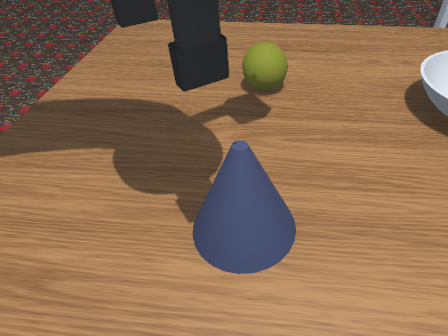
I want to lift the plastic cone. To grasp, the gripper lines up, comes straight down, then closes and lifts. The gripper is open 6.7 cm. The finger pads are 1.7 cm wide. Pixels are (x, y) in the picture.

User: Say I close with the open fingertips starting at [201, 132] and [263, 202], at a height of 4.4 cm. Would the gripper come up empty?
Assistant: No.
